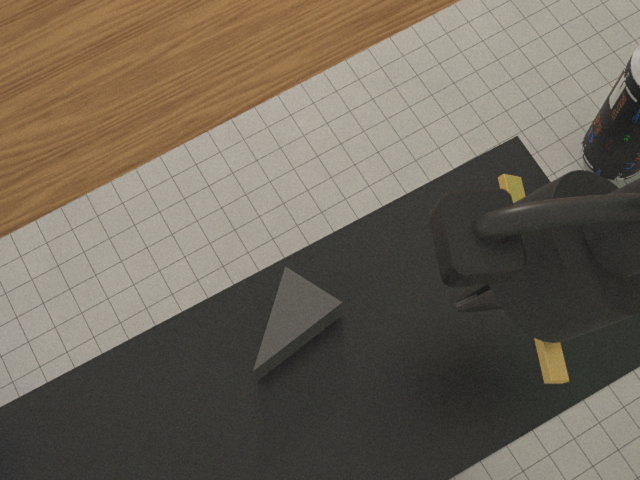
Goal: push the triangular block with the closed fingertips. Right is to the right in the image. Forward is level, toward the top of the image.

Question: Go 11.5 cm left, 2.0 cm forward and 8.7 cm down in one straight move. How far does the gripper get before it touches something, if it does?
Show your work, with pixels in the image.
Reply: Path of the gripper's tip: (464, 306) to (292, 313)
Height above the table: 10.9 cm to 2.2 cm
After 11.6 cm, a finger hits the triangular block at (331, 310).
Answer: About 11.6 cm
